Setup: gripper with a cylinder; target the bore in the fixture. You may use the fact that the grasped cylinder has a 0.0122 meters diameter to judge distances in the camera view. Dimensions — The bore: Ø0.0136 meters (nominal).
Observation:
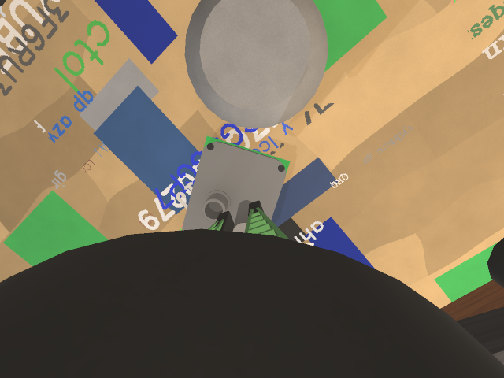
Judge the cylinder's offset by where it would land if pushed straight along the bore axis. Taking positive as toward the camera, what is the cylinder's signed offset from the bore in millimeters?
+11.1 mm

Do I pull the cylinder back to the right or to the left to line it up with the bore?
left

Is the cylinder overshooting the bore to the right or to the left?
right

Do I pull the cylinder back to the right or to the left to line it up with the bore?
left
